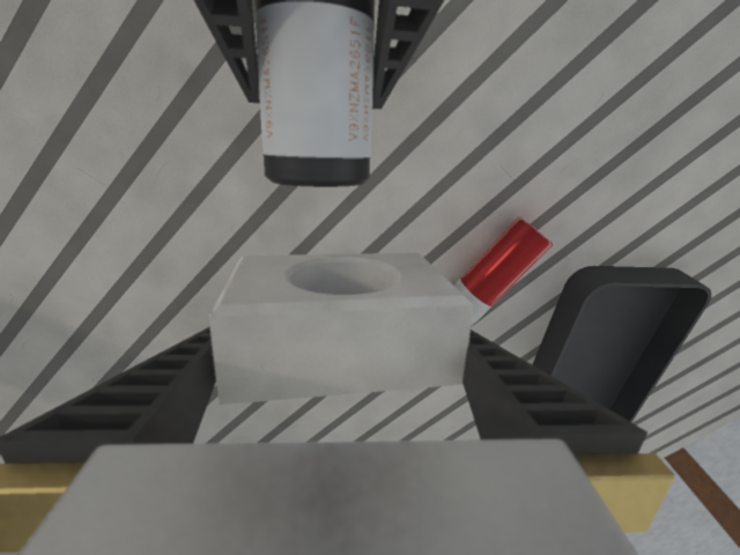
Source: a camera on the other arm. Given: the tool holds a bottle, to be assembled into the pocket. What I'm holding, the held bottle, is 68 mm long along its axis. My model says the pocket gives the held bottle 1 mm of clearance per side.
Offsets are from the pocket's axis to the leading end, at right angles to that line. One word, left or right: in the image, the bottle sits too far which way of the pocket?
left
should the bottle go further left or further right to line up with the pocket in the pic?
further right
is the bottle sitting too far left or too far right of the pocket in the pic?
too far left
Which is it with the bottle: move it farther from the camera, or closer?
Move it closer to the camera, 7.2 mm.
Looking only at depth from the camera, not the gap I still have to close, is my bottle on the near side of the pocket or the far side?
It's on the far side.
